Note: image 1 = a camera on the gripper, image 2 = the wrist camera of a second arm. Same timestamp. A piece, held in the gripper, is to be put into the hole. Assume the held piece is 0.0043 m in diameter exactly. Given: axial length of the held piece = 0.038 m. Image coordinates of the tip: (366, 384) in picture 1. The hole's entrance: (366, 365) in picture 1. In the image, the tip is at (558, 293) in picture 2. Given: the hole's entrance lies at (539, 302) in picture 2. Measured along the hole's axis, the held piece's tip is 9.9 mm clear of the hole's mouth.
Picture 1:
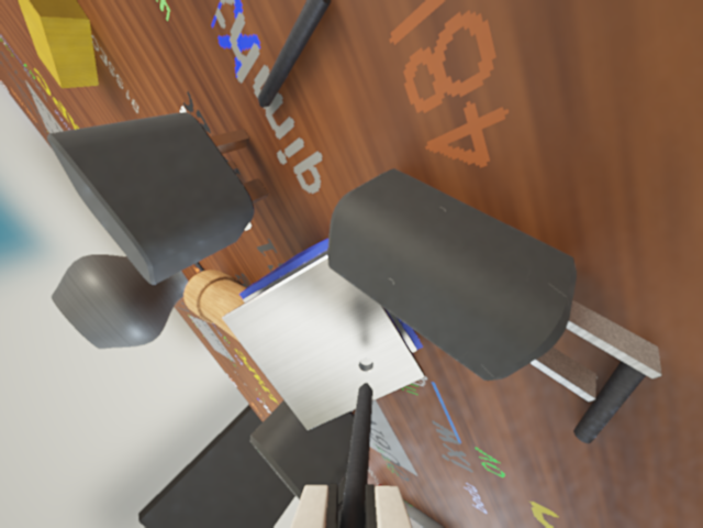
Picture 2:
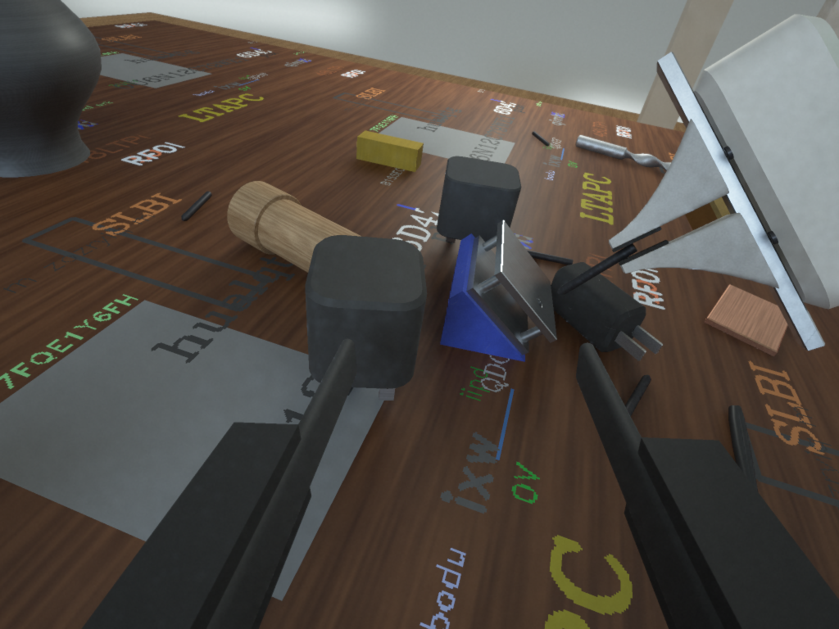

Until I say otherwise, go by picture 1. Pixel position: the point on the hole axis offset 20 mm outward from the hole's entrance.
(366, 415)
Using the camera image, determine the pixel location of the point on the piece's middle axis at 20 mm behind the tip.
(359, 451)
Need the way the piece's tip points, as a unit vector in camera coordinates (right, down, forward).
[0.12, -0.28, 0.95]
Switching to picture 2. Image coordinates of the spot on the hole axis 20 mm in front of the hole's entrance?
(577, 283)
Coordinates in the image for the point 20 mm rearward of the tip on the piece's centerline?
(596, 270)
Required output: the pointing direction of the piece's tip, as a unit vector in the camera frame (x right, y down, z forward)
[-0.69, 0.49, 0.53]
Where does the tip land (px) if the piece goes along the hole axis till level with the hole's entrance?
(539, 302)
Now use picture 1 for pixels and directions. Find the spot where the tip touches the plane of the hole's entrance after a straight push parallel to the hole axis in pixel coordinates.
(366, 363)
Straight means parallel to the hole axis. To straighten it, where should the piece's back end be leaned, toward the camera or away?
It should be leaned toward the camera.
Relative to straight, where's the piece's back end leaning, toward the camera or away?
It's leaning away from the camera.
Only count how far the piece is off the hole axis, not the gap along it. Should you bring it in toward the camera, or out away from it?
Out away from it
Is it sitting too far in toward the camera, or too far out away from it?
Too far in toward the camera
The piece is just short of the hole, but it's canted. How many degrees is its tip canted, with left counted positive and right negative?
-4°
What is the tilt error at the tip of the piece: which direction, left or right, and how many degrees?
Right, 4°
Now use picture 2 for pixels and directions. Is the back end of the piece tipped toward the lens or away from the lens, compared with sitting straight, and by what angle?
Toward the lens, 2°
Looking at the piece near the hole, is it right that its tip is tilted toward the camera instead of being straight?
No
